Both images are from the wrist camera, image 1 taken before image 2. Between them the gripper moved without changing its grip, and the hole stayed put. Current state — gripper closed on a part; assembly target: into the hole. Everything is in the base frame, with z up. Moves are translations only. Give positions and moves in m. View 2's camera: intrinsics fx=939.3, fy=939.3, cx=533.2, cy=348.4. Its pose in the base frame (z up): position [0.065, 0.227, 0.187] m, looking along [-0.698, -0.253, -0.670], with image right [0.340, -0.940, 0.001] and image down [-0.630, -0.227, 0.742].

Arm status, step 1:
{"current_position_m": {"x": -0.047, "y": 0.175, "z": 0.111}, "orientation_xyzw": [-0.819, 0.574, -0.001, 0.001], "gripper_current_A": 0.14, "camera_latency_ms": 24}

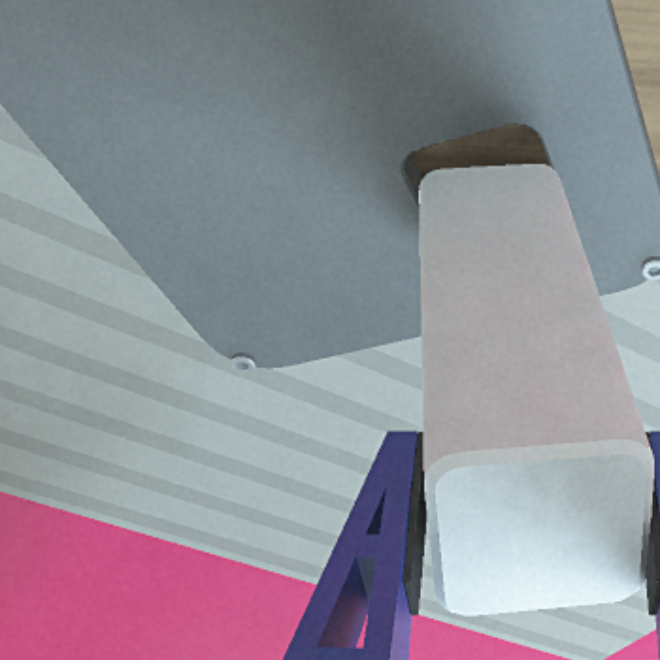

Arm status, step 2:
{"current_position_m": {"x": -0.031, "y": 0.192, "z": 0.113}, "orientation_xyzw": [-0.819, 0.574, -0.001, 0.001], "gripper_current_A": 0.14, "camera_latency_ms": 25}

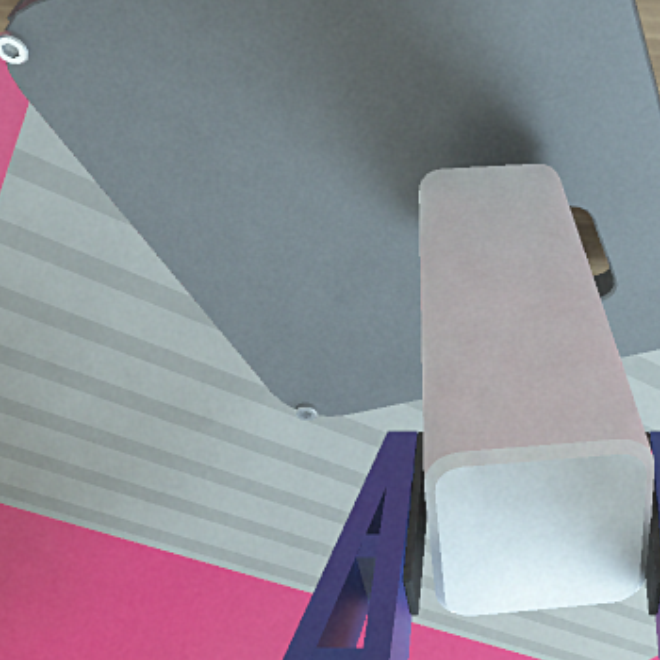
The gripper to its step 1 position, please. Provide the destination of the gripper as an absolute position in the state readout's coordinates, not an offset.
{"x": -0.047, "y": 0.175, "z": 0.111}
